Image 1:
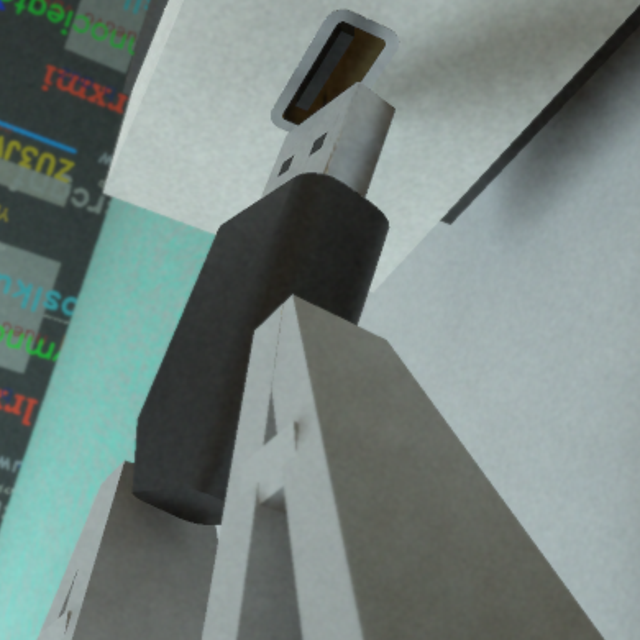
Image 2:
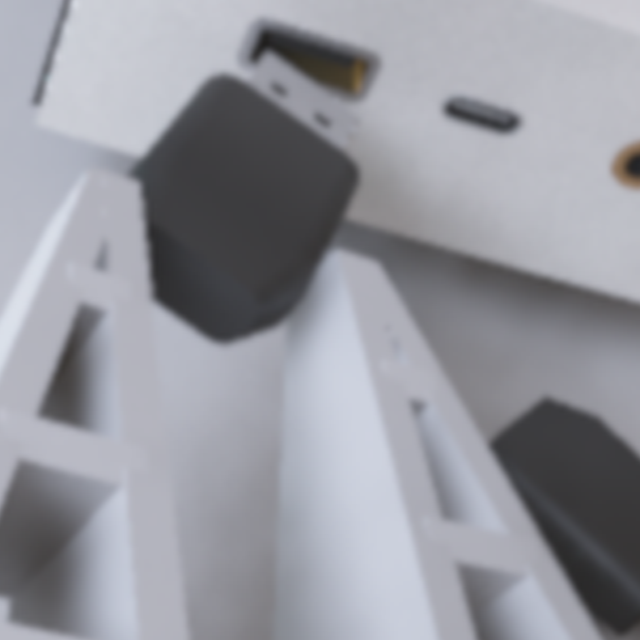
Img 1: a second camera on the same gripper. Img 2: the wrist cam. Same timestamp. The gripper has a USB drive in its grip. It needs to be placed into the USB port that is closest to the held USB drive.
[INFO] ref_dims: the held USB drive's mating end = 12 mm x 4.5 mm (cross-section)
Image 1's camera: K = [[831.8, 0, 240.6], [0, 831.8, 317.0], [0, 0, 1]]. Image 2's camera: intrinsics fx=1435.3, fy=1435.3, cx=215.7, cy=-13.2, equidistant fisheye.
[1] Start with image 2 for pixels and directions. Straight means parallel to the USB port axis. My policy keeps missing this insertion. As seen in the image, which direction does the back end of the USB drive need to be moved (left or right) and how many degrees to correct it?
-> Right, 13 degrees
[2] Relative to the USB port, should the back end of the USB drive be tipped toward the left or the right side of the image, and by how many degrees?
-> Toward the right side, 13 degrees
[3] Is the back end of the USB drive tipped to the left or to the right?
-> left
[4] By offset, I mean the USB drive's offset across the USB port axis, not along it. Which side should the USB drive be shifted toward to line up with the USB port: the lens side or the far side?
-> the lens side
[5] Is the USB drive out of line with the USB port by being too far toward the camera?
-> No
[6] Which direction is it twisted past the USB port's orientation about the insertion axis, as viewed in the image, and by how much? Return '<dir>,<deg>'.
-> clockwise,11
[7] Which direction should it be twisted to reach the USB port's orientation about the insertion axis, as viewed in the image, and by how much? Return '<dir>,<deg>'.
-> counterclockwise,11
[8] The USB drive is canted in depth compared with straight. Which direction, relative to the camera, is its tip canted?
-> Away from the camera
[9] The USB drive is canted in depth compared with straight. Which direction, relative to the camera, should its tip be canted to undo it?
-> Toward the camera
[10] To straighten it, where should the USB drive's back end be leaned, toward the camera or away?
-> It should be leaned away from the camera.
